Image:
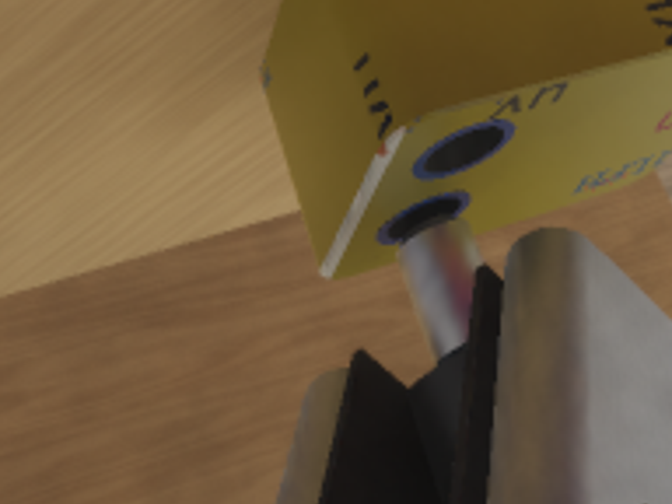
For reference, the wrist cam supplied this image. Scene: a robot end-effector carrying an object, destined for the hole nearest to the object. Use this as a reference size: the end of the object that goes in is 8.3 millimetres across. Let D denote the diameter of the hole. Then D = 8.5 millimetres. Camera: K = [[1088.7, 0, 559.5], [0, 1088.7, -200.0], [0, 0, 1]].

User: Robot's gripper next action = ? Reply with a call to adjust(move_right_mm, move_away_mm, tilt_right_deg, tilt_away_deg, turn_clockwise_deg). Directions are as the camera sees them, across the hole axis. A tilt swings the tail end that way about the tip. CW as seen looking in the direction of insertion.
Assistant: adjust(-0.1, 0.1, 0, 0, 0)
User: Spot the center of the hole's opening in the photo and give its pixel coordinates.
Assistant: [424, 218]
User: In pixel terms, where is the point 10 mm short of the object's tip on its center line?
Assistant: [463, 321]
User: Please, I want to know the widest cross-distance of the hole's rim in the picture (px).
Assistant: 82
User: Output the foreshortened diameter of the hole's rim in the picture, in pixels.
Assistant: 25
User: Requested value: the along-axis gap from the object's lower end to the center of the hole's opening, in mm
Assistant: 1.3
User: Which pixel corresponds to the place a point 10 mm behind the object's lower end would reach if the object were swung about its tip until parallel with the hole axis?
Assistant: [463, 321]
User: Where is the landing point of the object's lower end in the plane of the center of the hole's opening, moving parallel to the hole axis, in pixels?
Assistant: [424, 217]
